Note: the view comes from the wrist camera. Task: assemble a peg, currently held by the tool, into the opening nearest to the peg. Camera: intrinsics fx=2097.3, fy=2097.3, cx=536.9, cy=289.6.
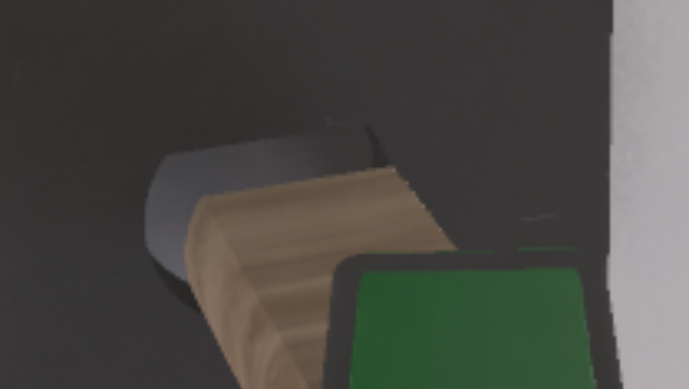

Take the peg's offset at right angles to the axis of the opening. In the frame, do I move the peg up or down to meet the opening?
down
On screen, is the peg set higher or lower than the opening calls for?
higher
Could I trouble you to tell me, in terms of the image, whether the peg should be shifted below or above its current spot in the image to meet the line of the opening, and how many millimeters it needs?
Below, 0.8 mm
